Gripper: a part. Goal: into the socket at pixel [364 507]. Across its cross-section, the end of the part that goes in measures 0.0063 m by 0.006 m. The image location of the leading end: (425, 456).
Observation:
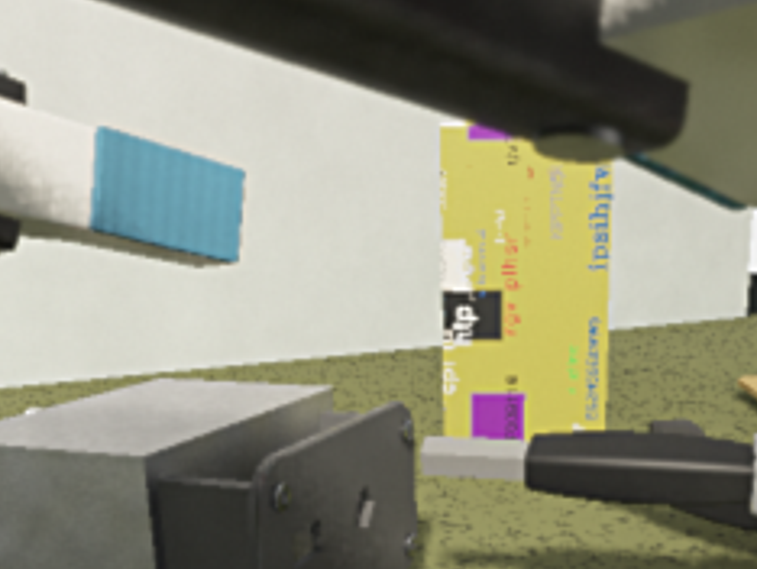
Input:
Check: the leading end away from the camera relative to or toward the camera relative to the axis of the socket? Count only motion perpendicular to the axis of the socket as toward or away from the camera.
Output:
Toward
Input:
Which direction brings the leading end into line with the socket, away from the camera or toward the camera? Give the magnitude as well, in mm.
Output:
2.4 mm away
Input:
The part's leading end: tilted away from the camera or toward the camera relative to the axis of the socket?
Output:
Toward
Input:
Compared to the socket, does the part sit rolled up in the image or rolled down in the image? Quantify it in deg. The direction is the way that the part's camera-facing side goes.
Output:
Unclear from this view: somewhere between 9 degrees down and 48 degrees down. I'd look again from closer, or from another side.
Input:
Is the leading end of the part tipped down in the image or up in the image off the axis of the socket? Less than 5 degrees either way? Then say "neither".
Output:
neither
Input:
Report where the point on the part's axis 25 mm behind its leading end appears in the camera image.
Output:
(580, 464)
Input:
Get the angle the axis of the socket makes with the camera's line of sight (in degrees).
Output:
66
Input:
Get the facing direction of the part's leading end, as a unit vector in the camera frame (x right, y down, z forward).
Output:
[-0.97, -0.07, 0.21]
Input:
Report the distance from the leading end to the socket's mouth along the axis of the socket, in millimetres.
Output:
11.1
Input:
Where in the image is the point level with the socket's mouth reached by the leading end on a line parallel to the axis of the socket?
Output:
(362, 451)
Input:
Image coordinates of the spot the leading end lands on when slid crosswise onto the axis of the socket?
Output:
(426, 513)
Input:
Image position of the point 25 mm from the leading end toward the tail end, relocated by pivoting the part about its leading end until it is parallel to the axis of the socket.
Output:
(577, 467)
